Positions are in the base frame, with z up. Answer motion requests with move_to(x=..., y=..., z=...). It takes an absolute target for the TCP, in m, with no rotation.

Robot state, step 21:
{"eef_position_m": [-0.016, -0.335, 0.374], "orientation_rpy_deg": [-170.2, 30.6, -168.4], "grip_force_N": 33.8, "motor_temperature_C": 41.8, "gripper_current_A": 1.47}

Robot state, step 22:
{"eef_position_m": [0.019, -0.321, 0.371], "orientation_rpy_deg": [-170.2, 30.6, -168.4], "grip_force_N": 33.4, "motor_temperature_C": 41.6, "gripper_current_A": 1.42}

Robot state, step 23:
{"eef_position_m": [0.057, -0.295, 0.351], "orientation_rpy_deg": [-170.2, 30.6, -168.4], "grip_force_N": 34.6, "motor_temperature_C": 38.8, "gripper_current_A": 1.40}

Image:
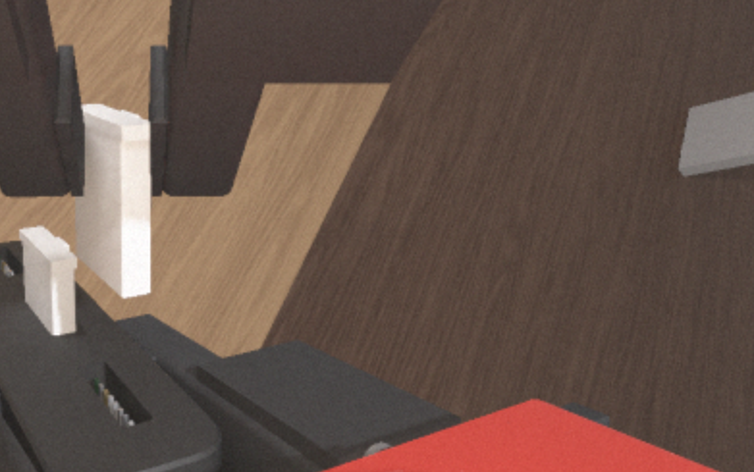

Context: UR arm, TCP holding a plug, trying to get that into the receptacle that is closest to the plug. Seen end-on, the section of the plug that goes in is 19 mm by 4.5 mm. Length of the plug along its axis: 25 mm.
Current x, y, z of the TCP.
[0.057, -0.295, 0.351]
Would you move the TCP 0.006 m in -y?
move_to(x=0.057, y=-0.301, z=0.351)
